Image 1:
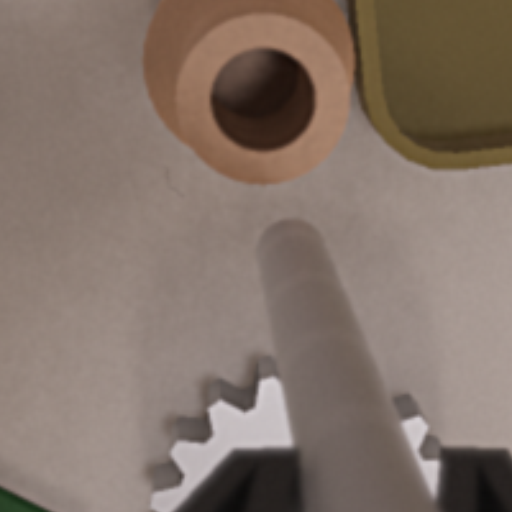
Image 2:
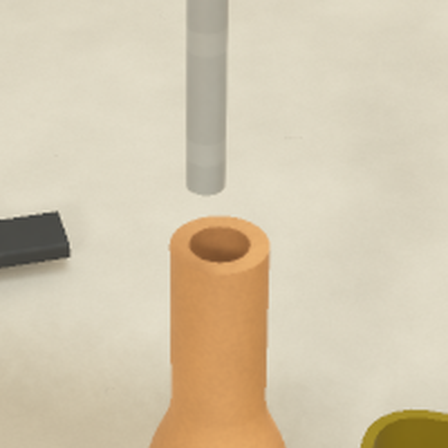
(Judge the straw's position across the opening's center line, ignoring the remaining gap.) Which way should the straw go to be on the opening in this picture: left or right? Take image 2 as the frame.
right

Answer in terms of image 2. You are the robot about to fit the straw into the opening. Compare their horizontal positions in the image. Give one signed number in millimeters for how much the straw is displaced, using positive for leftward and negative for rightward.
+2.1 mm

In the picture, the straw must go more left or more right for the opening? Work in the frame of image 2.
More right

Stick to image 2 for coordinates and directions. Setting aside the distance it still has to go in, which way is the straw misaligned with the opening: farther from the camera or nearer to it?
Nearer
